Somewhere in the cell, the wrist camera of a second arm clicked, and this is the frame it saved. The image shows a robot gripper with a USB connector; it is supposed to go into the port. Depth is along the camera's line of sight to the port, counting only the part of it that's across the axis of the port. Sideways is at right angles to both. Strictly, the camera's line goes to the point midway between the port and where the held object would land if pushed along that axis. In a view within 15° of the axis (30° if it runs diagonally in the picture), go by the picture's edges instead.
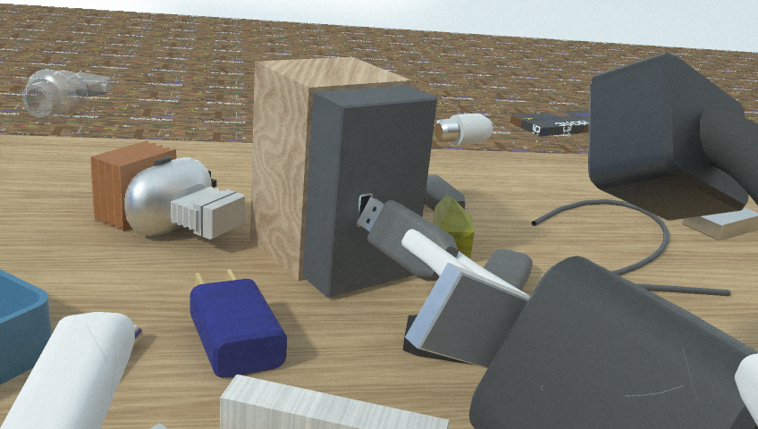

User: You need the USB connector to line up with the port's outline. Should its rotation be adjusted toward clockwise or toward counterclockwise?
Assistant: It should be adjusted toward counterclockwise.
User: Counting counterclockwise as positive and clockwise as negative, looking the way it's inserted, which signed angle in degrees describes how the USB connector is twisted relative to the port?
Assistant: -28°
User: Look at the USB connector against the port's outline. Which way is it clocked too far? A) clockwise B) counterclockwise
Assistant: A
